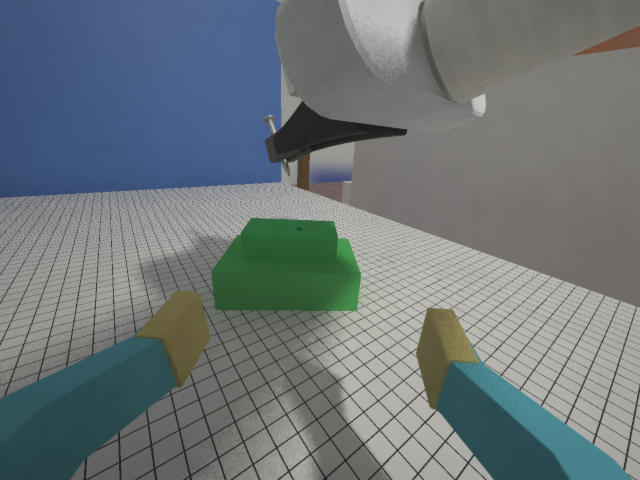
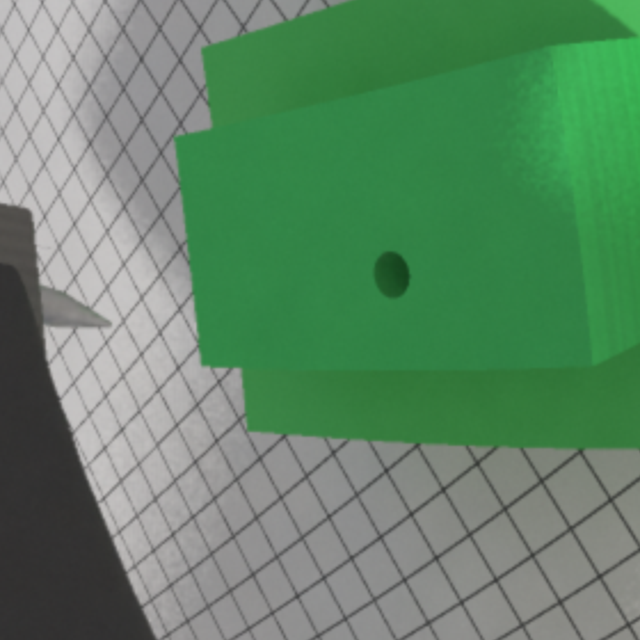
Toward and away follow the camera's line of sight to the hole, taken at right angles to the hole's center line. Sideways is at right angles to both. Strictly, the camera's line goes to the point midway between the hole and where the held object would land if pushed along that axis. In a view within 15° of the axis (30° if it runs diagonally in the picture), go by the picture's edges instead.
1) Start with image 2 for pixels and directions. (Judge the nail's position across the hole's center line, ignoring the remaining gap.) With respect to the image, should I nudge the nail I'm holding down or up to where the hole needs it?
down
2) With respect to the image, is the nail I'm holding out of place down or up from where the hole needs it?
up
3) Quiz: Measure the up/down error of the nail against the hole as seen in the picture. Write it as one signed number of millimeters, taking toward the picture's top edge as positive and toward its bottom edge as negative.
+2 mm
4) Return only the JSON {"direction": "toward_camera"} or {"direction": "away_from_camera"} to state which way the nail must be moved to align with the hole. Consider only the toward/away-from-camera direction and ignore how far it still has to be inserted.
{"direction": "toward_camera"}
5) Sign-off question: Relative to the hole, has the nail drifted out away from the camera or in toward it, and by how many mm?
Out away from the camera, 8 mm
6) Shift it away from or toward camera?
Toward
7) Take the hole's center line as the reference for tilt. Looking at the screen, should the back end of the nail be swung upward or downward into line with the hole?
downward
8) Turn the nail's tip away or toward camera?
away
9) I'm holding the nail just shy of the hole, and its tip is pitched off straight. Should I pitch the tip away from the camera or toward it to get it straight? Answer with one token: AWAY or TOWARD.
AWAY
